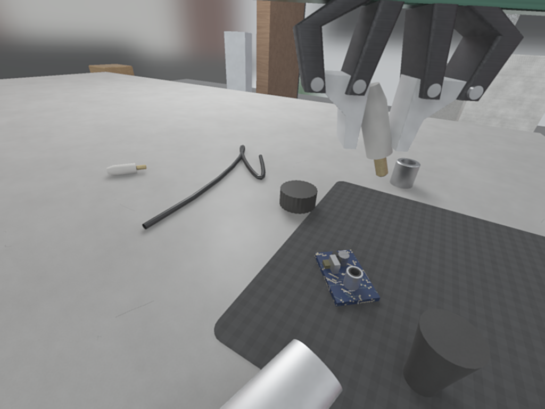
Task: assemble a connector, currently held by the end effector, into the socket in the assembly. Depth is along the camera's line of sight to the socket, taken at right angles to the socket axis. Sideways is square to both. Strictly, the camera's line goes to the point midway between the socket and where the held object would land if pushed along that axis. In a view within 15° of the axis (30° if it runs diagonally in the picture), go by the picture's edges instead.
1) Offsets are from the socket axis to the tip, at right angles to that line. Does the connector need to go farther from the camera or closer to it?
Farther from the camera, by 7 mm.
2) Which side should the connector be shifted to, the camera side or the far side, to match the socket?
The far side, 7 mm.
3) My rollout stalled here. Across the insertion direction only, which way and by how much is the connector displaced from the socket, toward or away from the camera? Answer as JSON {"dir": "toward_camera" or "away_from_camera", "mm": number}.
{"dir": "toward_camera", "mm": 7}
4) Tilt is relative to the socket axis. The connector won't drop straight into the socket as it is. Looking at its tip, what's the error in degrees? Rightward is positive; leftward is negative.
+21°
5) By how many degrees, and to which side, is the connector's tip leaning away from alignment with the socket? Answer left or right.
21 degrees, right
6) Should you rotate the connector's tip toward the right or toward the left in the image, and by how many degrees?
Toward the left, 21°
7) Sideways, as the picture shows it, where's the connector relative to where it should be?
Too far left
